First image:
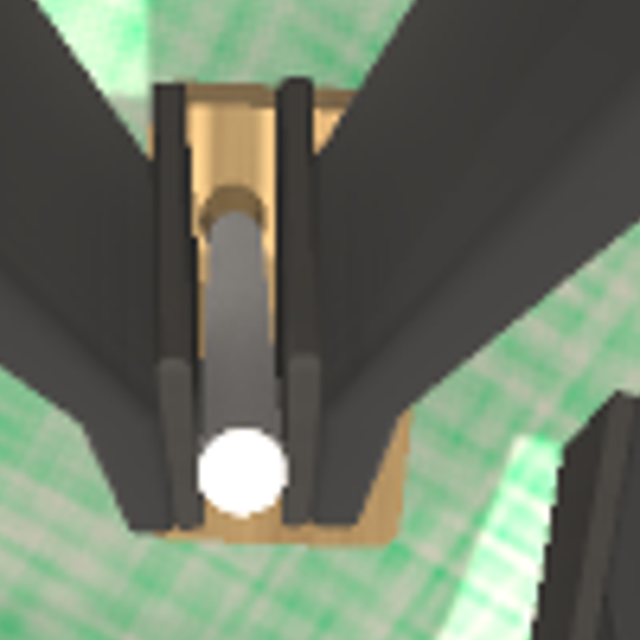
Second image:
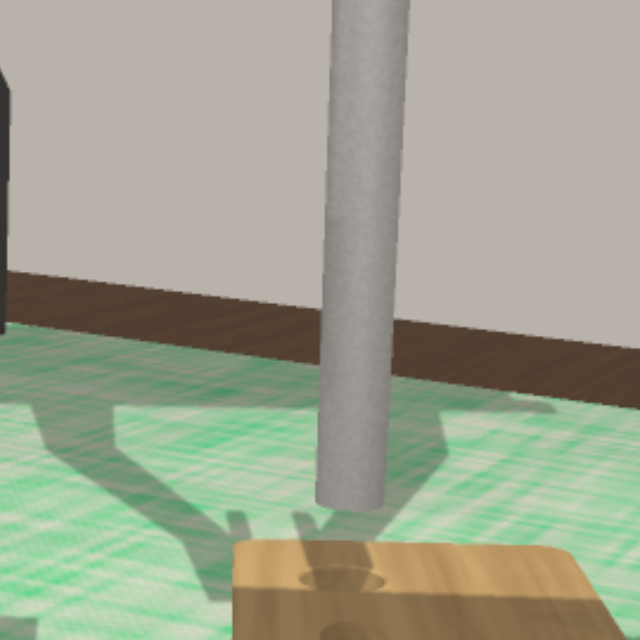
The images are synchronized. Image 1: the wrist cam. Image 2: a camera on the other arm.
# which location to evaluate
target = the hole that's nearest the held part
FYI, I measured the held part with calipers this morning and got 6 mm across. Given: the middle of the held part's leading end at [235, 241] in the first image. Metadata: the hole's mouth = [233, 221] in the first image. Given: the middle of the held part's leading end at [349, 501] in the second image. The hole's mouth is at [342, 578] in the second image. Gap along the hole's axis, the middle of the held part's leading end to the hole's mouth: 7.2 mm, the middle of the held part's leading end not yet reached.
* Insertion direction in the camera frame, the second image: [-0.05, 0.93, 0.37]
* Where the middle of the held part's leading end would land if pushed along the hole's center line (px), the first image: [235, 227]
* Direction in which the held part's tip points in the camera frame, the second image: [-0.05, 0.93, 0.37]
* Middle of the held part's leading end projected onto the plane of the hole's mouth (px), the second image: [346, 580]
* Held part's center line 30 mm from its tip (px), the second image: [365, 136]
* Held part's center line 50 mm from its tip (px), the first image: [239, 375]
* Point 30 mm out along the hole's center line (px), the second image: [357, 228]
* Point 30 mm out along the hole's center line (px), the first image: [234, 285]
